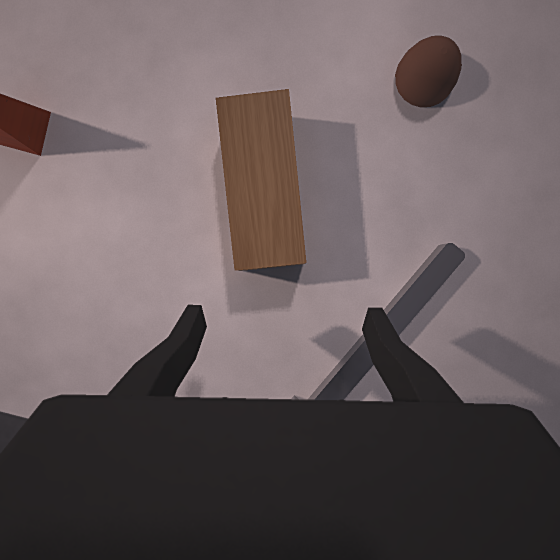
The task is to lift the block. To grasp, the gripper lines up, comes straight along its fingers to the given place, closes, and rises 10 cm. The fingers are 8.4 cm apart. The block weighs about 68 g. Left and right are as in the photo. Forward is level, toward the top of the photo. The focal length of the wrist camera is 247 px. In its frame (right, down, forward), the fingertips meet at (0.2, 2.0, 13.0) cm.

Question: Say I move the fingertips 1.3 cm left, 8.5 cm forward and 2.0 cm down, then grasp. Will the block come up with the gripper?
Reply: Yes.
